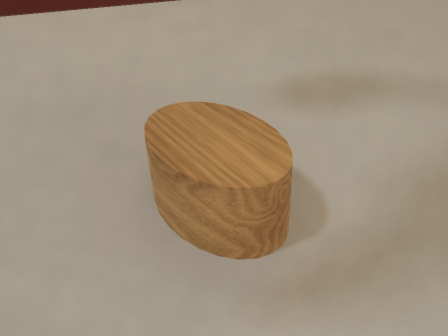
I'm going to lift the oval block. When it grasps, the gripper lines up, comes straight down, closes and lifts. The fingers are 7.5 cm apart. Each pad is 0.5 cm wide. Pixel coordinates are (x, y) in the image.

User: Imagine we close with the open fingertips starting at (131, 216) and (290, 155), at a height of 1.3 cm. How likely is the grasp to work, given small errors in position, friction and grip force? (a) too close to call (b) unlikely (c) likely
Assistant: c
